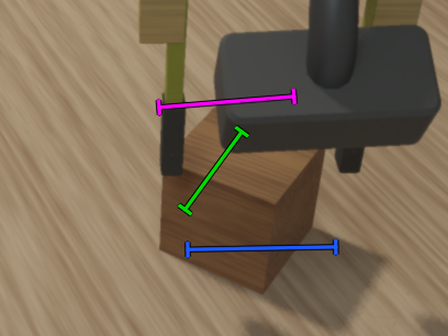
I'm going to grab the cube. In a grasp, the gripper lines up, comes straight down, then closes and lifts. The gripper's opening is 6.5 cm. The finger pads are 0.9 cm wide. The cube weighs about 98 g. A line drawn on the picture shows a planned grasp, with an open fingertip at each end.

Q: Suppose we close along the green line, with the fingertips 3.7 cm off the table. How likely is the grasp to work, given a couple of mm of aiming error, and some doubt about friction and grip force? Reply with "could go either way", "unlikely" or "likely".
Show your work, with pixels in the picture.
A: Open fingertips: [185, 209] and [241, 131]
Way in: clear.
The fingers overlap it by 1.8 cm from their tips.
Width at the pads: 5.5 cm
Once gripped, the pads press on it about 5° from head-on.
Weight: about 98 g
Center of mass: [241, 195], 1.5 cm horizontally from the middle of where it's gripped
The pads can hold that.
Answer: likely
